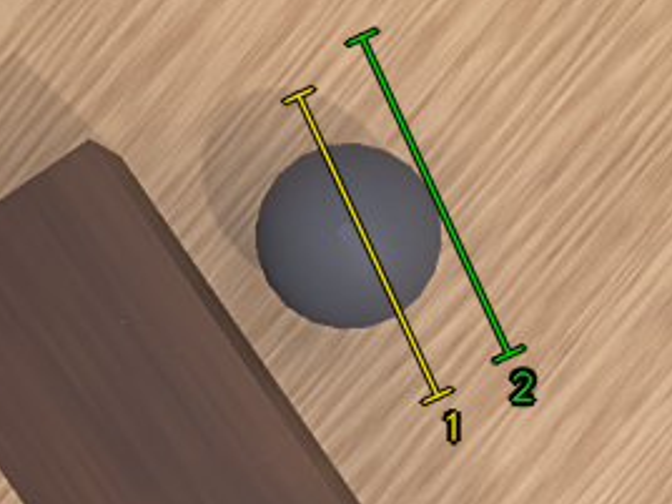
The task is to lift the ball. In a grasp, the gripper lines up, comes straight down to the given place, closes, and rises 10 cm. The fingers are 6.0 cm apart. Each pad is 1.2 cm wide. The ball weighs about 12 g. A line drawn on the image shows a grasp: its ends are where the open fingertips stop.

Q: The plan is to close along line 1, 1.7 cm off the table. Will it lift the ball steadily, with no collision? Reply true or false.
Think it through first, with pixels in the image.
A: Open fingertips: (298, 95) and (437, 395)
Way in: clear.
The fingers overlap it by 1.7 cm from their tips.
Width at the pads: 3.3 cm
Once gripped, the pads press on it about 5° from head-on.
Weight: about 12 g
Center of mass: (348, 236), 0.2 cm horizontally from the middle of where it's gripped
The pads can hold that.
Answer: true
